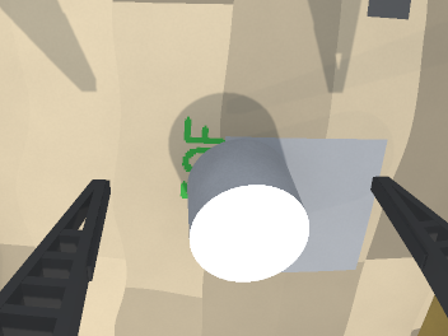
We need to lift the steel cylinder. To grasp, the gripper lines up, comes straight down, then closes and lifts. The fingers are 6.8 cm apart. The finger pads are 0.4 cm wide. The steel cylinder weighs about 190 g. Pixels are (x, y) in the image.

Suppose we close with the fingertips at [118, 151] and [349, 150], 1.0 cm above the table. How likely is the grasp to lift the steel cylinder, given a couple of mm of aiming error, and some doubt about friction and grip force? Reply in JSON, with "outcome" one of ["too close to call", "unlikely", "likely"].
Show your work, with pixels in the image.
Way in: clear.
The fingers overlap it by 1.8 cm from their tips.
They only catch its edge, so the first finger pushes it aside.
Answer: {"outcome": "unlikely"}
